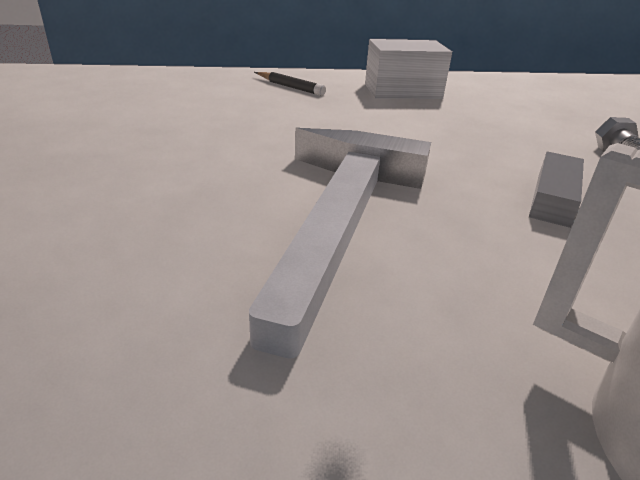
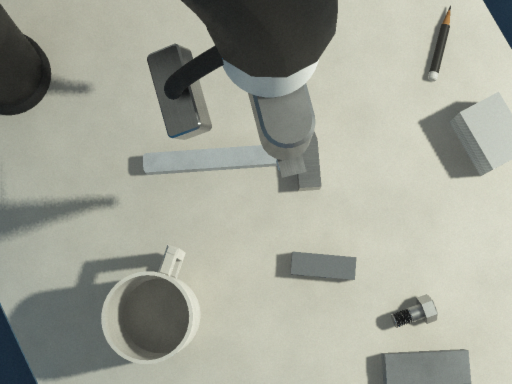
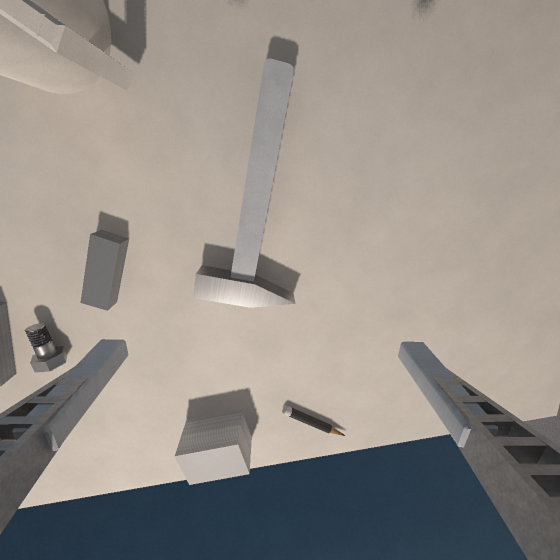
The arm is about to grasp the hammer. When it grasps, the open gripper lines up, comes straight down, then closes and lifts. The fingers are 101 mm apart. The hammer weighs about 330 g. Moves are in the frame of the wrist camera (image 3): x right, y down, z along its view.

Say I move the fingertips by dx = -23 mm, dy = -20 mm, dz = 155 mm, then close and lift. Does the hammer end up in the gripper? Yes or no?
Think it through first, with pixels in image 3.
Open fingertips: (194, 285) and (304, 287)
Their height above the table: 9 mm
Way in: clear.
The fingers overlap it by 14 mm from their tips.
Width at the pads: 81 mm
Once gripped, the pads press on it about 20° from head-on.
Weight: about 330 g
Center of mass: (239, 278), 9 mm horizontally from the middle of where it's gripped
The pads can hold that.
Answer: Yes

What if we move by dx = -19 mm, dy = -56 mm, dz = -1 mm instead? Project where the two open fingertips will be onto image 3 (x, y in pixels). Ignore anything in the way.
(73, 194) and (350, 202)

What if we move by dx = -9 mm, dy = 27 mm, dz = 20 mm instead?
(132, 397) and (359, 397)
